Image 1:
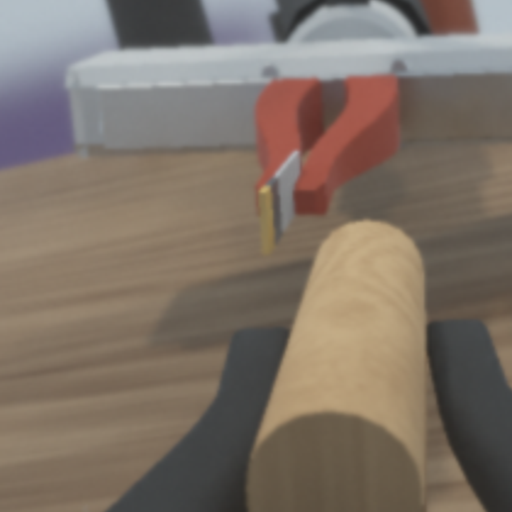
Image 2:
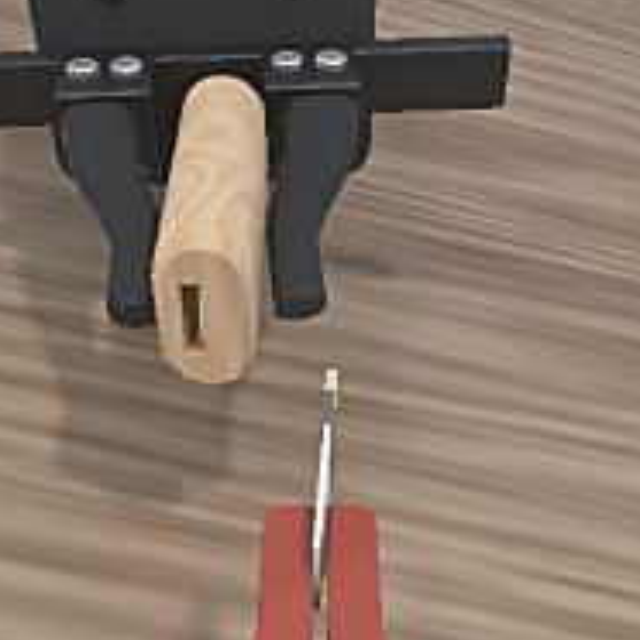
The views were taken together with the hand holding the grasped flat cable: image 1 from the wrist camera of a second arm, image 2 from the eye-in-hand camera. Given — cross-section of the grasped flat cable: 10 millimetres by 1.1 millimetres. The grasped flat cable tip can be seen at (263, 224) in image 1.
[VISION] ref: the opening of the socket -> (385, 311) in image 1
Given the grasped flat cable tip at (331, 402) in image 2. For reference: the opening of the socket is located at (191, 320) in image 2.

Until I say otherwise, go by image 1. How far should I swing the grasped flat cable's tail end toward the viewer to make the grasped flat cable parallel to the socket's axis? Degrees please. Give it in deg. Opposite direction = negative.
-1
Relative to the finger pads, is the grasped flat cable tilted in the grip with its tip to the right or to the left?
Left
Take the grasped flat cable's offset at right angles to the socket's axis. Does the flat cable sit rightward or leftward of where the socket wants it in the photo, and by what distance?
Leftward, 20.1 mm
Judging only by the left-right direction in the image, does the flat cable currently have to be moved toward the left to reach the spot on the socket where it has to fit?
No
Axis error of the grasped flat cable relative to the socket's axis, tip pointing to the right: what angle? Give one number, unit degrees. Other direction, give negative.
-3
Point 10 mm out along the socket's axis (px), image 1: (388, 283)
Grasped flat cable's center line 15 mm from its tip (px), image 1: (283, 198)
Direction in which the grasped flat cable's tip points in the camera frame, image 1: [-0.17, 0.24, -0.95]
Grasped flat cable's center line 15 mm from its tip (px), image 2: (324, 485)
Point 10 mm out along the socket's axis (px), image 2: (185, 363)
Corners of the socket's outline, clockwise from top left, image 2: (179, 286), (196, 286), (203, 352), (186, 352)
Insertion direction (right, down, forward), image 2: [0.00, -0.73, 0.68]
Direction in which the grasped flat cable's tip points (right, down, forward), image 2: [0.06, -0.73, 0.68]
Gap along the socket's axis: 24.2 mm
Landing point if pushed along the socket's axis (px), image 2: (330, 291)
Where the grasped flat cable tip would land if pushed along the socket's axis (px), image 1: (234, 278)
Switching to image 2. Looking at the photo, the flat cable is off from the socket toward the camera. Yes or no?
Yes
